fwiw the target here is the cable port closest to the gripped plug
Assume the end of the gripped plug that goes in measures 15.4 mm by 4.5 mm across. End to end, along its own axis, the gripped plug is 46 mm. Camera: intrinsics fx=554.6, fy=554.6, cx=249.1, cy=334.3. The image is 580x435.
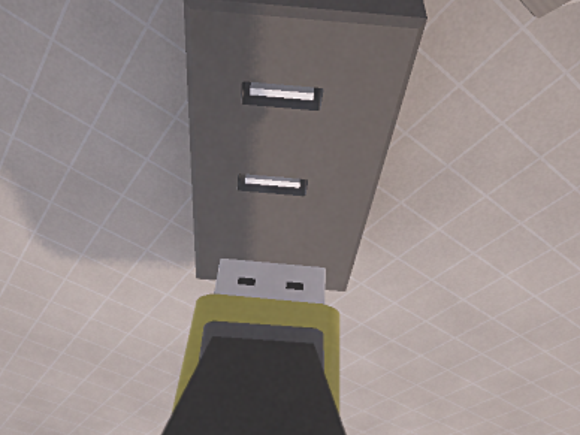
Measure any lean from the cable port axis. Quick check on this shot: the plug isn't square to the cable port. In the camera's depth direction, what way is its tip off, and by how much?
Away from the camera, 3°

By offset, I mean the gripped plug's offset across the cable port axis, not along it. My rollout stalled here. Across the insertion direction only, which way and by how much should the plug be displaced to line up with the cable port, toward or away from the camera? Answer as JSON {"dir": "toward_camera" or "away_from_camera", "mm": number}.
{"dir": "toward_camera", "mm": 1}
